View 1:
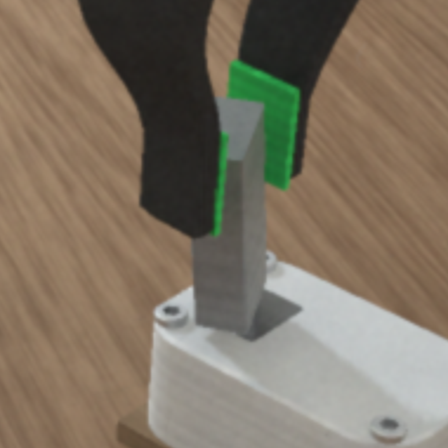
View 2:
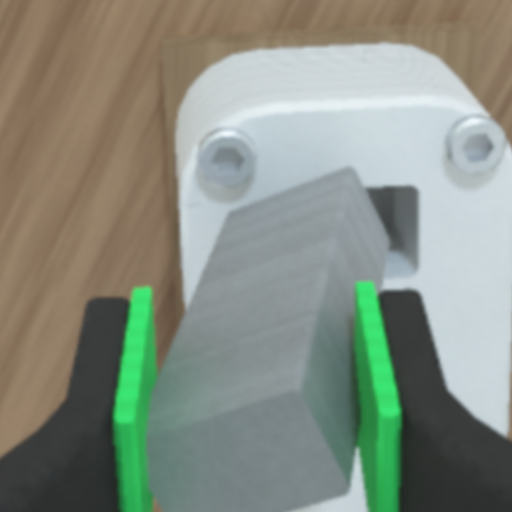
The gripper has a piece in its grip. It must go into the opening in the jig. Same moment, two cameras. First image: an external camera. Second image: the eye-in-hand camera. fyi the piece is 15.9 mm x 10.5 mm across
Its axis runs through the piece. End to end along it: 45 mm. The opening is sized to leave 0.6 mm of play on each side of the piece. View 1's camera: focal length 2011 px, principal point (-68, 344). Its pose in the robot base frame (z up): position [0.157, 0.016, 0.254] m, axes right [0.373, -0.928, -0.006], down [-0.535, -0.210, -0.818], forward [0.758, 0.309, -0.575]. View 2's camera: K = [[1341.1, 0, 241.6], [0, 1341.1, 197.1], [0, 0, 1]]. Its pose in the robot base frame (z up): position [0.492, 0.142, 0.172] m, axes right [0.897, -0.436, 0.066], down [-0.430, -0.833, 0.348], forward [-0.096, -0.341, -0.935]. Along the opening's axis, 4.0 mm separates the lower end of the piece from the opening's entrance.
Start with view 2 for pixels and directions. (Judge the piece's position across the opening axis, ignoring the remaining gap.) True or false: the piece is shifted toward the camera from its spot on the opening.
True
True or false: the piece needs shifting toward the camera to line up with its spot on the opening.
False
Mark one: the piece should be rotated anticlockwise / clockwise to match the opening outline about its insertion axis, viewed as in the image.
clockwise
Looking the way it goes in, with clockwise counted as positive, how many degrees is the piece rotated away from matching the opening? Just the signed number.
-24
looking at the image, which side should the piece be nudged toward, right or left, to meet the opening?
right
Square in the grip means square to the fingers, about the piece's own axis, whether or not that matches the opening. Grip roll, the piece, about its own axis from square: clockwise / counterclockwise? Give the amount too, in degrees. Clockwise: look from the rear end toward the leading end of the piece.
Counterclockwise, 25°
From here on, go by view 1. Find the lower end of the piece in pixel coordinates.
(231, 301)
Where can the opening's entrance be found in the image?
(255, 313)
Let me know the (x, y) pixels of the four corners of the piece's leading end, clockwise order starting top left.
(216, 268), (267, 277), (246, 335), (194, 325)
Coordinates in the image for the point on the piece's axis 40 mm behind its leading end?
(226, 149)
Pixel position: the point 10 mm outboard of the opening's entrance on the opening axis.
(260, 271)
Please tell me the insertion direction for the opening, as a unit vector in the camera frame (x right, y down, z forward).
[0.01, 0.82, 0.57]
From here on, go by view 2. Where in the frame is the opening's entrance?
(346, 235)
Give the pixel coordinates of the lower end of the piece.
(307, 228)
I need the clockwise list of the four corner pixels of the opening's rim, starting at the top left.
(271, 192), (419, 184), (418, 277), (273, 285)
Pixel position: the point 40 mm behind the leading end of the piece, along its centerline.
(248, 432)
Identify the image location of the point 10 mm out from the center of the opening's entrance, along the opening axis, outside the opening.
(358, 270)
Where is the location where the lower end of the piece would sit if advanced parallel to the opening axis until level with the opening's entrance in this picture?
(303, 216)
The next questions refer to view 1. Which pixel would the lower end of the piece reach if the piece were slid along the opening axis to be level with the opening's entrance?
(229, 318)
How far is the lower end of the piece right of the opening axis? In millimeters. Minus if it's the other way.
-5.0
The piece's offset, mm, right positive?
-5.0 mm
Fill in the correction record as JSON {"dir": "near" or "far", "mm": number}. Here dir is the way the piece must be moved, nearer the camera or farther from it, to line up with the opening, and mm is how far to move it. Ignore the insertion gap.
{"dir": "far", "mm": 2.4}
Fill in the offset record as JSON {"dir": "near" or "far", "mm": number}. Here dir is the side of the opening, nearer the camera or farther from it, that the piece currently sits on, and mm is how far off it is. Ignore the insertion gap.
{"dir": "near", "mm": 2.4}
